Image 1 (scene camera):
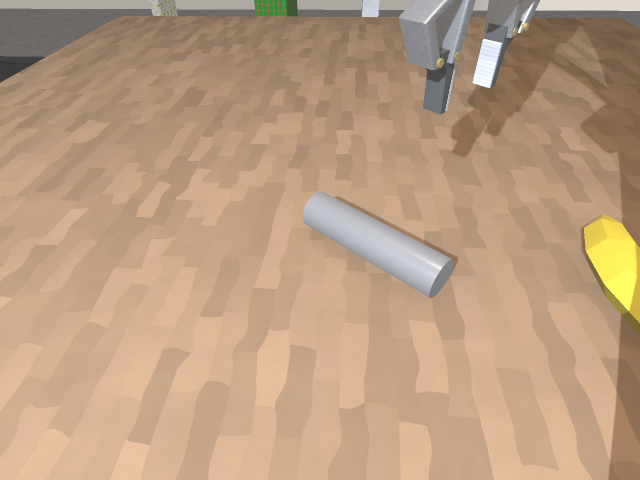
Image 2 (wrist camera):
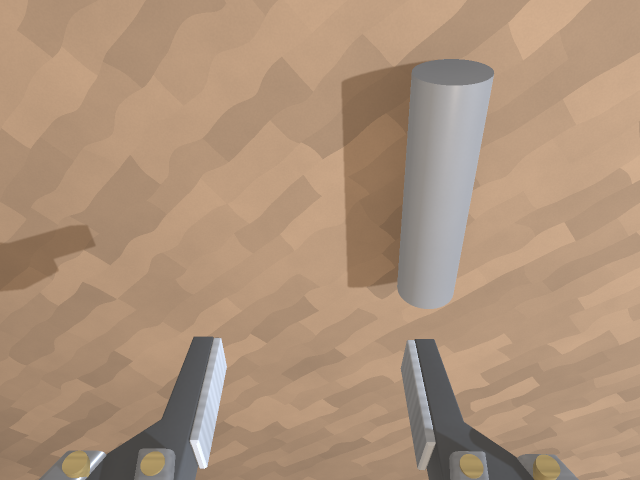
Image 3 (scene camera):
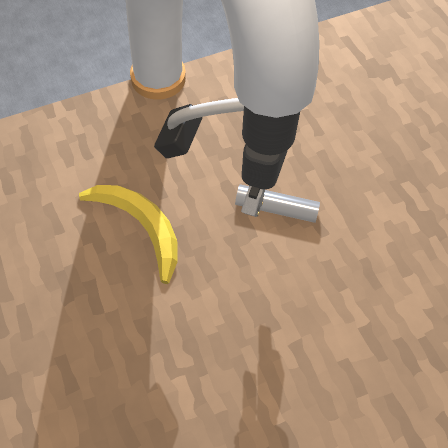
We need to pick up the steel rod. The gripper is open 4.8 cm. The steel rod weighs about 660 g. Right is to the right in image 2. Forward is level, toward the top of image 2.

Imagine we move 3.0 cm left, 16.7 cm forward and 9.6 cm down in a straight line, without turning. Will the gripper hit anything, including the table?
Yes
